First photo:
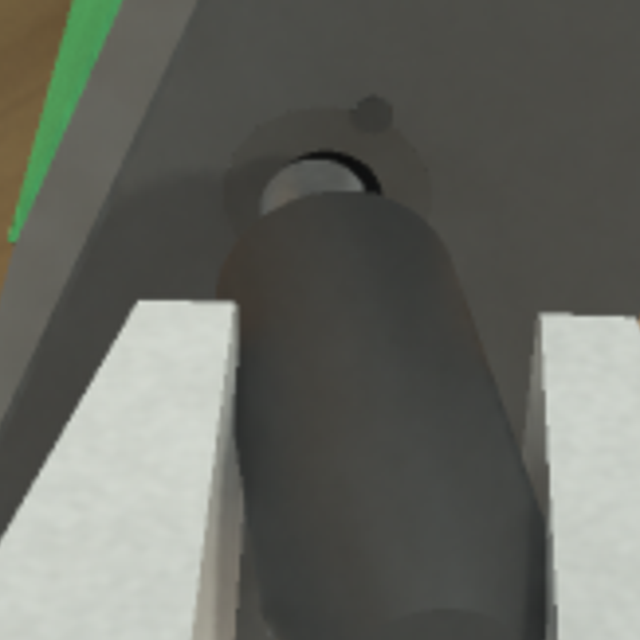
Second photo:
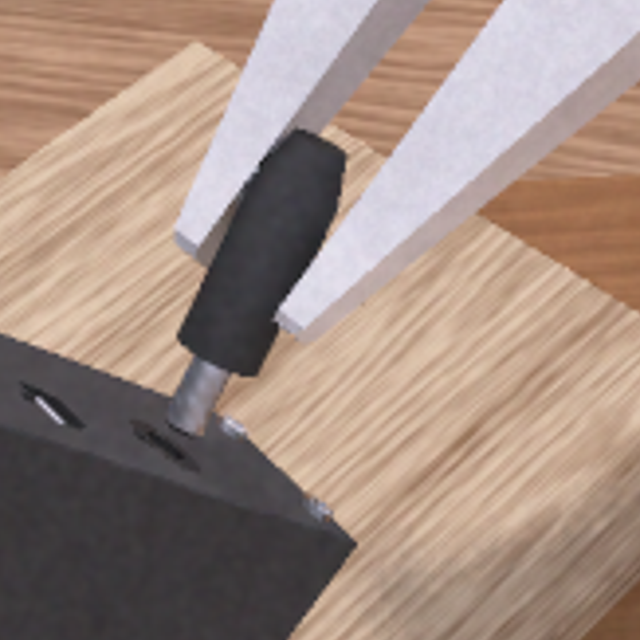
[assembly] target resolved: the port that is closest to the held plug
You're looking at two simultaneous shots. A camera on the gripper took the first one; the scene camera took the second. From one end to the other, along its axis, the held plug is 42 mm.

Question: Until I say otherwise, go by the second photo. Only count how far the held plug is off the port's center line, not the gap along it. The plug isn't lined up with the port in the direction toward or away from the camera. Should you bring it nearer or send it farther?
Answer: Farther
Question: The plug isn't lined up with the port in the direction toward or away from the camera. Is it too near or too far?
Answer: Too near
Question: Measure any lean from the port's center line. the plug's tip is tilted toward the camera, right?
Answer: no
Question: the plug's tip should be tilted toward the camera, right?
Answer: yes
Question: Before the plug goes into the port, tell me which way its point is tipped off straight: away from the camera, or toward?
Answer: Away
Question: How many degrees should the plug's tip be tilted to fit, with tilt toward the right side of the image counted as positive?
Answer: -10°
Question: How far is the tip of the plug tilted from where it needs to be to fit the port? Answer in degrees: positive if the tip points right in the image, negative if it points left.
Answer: +10°
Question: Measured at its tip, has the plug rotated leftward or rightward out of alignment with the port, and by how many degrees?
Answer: Rightward, 10°
